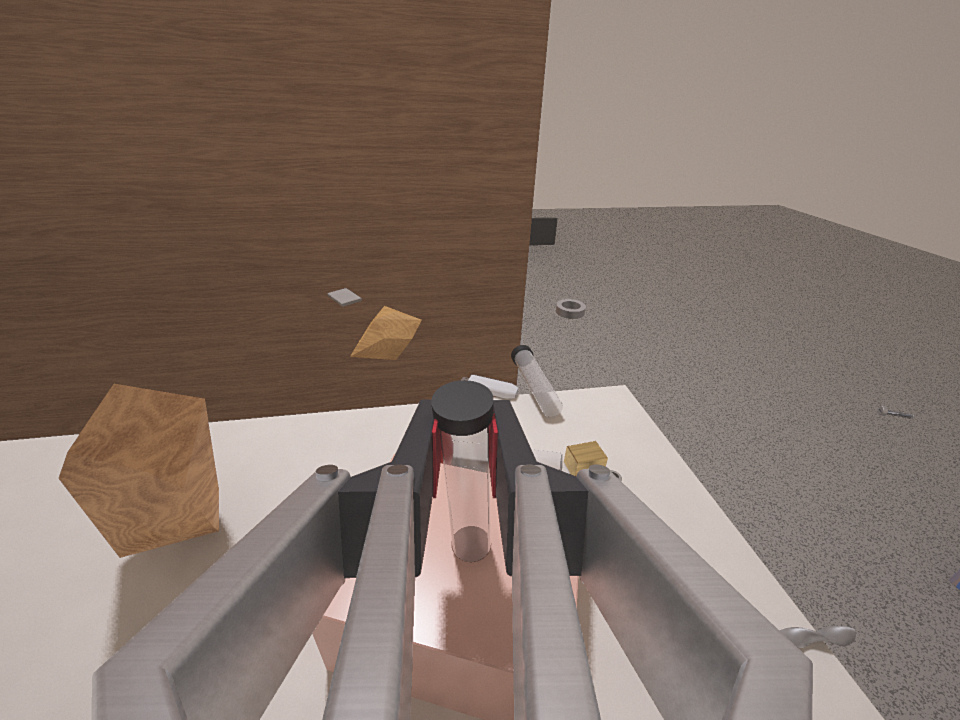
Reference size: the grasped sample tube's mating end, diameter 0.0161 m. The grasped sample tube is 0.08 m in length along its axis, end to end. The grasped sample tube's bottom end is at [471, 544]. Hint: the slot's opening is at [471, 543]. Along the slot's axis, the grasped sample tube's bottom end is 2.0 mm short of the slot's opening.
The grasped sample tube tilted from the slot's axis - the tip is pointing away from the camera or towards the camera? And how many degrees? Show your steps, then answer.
If it were straight, the grasped sample tube would be seen about 33° from end-on
It's seen about 31° from end-on
Its rear end leans 33 - 31 = 2° towards the camera, so its tip points away from the camera
=> 2 deg away

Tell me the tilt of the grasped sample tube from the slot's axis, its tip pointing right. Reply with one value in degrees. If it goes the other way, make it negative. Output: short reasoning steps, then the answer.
Tip at [471, 544]
50 mm back along its center line: [466, 464]
If it were straight, that would be at [473, 460]
The difference has a component of 7.0 px left
At about 2.83 px/mm, that's 7.0 / 2.83 = 2.5 mm
Its rear end leans asin(2.5 / 50) = 3° that way, so its tip points right
=> 3

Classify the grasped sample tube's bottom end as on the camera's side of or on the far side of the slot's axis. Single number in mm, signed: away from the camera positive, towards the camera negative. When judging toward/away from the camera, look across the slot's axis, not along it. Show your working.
Tip at [471, 544], slot at [471, 543]
Gap along the axis ≈ 2.0 mm
Pushed straight in, it lands at [471, 547]
Its miss has a component of 4.3 px towards the camera
Scale that way ≈ 2.15 px/mm
Offset = 4.3 / 2.15 = 2.0 mm
=> -2.0
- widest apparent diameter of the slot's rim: 40 px
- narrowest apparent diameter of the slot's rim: 36 px
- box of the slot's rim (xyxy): [451, 526, 491, 562]
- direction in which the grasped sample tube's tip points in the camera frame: [0.02, 0.82, 0.58]
